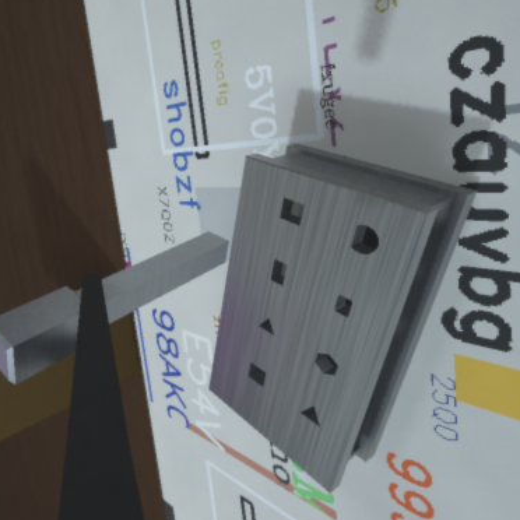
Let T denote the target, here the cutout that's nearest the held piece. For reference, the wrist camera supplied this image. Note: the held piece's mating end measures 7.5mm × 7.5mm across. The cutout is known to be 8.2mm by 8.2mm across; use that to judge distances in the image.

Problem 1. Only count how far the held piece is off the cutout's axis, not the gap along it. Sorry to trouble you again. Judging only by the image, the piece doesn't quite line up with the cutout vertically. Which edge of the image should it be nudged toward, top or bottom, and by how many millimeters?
Top, 2.6 mm

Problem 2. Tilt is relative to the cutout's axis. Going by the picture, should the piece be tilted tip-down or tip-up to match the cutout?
tip-down

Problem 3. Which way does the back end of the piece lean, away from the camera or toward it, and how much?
Toward the camera, 4 degrees.

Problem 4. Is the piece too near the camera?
Yes

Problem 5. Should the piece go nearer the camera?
No

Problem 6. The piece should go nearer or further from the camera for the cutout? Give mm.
Further, 3.9 mm.
